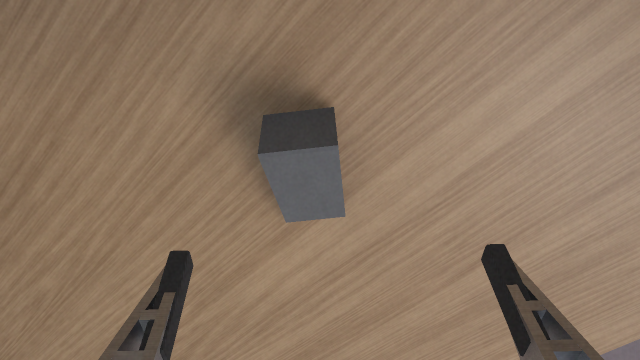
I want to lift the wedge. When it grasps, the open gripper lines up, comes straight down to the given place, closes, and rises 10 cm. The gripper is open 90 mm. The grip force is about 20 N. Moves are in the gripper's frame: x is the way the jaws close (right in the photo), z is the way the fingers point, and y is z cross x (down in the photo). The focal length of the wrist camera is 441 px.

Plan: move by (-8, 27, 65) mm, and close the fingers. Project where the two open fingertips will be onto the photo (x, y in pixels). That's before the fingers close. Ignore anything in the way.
(212, 189) and (406, 186)

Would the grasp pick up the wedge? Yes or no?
Yes
